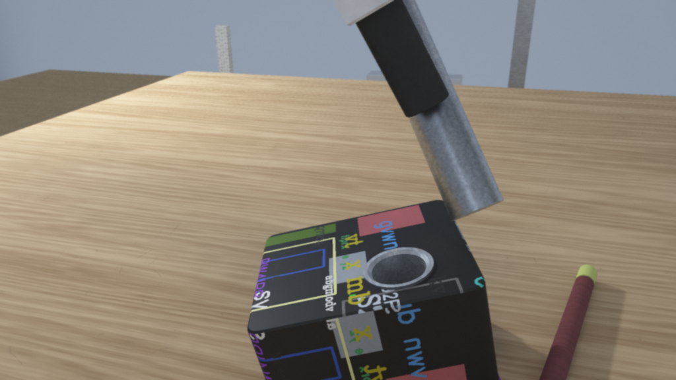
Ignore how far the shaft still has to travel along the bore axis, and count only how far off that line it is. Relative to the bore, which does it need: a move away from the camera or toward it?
toward
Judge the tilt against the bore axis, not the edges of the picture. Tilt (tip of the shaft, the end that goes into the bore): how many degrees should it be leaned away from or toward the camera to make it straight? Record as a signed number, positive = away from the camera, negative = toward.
31°
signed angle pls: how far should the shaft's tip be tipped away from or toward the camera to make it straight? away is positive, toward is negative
+31°
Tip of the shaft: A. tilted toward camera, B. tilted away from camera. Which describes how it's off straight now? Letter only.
A
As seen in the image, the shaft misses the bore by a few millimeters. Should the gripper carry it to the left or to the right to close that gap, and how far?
To the left, 34 mm
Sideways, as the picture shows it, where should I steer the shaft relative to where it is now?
Further left
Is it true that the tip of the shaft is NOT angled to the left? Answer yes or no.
yes
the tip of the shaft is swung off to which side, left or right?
right
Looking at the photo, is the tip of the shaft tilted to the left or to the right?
To the right.
